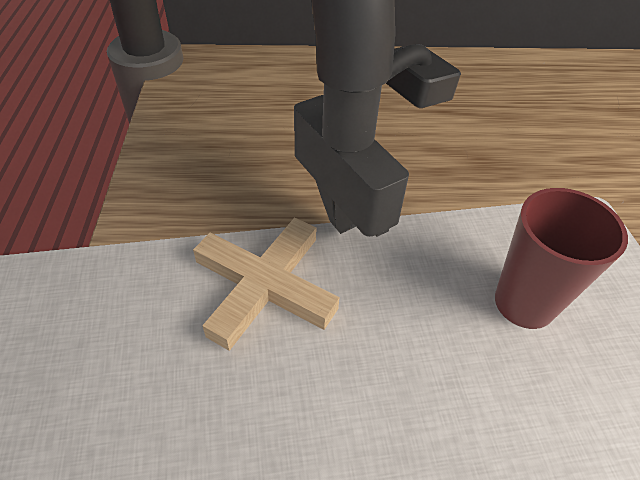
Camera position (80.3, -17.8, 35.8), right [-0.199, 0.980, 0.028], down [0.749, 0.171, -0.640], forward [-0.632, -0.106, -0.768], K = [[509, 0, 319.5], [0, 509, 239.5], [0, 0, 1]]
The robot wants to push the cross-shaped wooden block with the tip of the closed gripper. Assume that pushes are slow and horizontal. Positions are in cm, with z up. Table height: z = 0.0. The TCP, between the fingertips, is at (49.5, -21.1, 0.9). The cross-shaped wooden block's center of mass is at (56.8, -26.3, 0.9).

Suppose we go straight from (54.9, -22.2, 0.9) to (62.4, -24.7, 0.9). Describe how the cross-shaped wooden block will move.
It slides, and turns clockwise by about 50° (seen from above).
